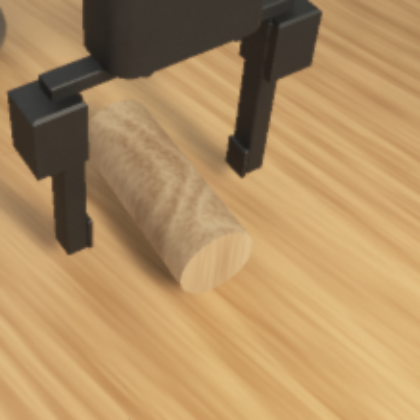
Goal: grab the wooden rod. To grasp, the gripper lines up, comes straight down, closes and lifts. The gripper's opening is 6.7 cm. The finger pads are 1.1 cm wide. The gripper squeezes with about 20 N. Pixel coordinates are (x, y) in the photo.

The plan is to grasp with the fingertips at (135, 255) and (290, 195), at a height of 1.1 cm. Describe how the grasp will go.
It's held firmly, and lifts cleanly.
